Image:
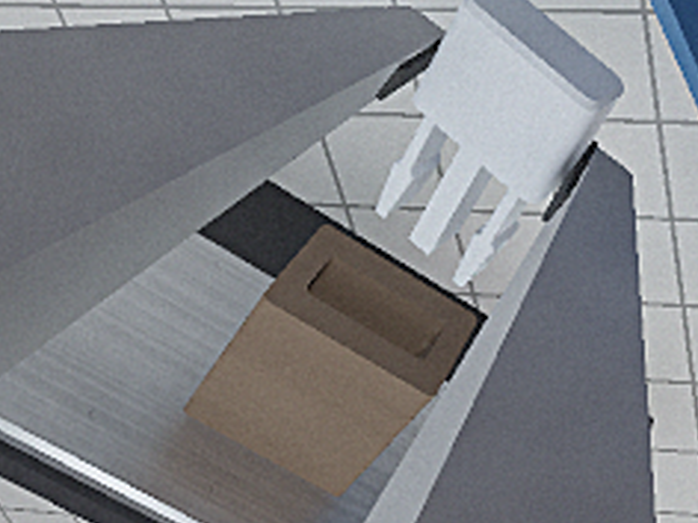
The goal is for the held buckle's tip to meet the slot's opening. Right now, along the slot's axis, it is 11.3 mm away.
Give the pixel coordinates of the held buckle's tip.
(433, 236)
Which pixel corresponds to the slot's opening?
(377, 307)
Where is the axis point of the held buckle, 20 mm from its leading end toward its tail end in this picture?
(479, 157)
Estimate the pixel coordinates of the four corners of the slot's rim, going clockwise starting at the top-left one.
(332, 255), (446, 324), (424, 361), (303, 290)
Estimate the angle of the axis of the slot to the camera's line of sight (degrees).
35
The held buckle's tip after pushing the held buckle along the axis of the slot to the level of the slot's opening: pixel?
(403, 273)
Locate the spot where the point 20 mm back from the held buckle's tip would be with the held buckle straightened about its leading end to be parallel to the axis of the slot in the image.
(492, 164)
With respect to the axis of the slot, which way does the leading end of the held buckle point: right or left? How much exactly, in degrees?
6° right
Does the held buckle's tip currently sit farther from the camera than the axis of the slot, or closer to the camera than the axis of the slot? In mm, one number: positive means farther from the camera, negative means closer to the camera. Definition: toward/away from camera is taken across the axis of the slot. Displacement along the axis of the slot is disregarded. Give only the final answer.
8
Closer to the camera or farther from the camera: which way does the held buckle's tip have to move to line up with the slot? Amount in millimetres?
8 mm closer
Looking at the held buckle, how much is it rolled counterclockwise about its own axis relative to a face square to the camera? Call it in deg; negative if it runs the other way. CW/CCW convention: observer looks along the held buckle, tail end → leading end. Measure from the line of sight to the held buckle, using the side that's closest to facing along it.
-20
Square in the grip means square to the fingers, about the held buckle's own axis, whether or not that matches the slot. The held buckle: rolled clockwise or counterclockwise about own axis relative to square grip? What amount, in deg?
12° clockwise
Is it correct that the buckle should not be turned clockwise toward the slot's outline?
Yes
